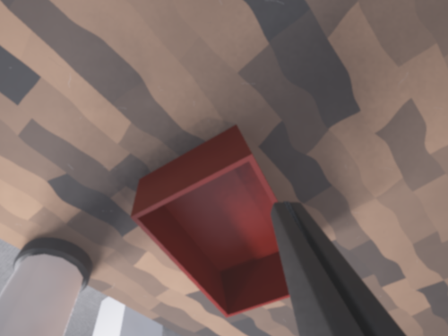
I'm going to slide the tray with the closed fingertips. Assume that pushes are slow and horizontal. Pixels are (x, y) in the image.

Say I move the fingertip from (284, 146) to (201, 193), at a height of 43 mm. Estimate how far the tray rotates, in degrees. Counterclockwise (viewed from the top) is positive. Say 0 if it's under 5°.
25
